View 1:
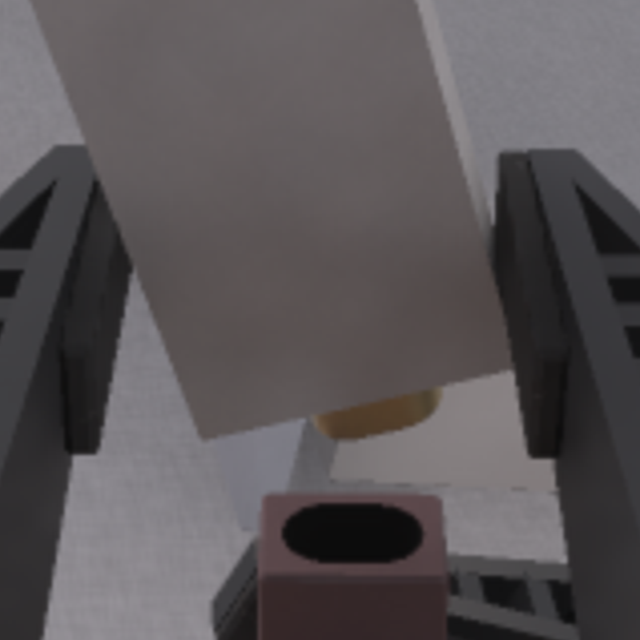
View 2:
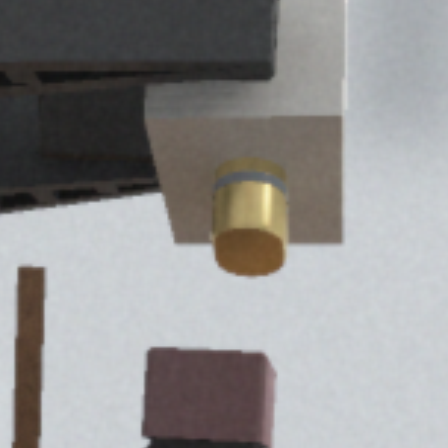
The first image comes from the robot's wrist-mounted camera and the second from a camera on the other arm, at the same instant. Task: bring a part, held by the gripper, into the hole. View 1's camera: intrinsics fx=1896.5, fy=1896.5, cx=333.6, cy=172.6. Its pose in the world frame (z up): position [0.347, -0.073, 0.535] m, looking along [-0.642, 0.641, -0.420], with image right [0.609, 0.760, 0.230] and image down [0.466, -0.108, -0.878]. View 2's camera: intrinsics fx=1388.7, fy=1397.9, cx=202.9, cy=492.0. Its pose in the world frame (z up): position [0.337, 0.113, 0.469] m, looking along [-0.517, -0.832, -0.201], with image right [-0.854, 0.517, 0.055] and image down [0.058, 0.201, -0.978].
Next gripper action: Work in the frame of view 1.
Swing the part's rear end 16 degrees right and 3 degrees farther from the camera, pivoting on its tip. Move the part 1.7 mm left and 2.7 mm closer to the camera. Then push it straight in.
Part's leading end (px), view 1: (379, 408)
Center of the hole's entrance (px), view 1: (352, 532)
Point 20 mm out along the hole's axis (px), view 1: (357, 288)
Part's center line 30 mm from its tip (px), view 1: (257, 35)
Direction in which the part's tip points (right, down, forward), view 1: [0.27, 0.84, 0.48]
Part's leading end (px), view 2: (249, 253)
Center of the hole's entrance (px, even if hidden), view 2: (214, 358)
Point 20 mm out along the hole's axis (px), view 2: (228, 126)
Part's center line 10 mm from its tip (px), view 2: (252, 148)
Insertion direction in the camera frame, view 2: [-0.06, 1.00, -0.02]
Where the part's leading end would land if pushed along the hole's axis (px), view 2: (242, 357)
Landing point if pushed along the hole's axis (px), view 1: (376, 510)

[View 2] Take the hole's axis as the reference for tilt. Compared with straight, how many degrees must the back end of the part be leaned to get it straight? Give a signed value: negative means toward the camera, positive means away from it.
-16°

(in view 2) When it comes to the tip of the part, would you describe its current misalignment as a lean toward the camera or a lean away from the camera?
Toward
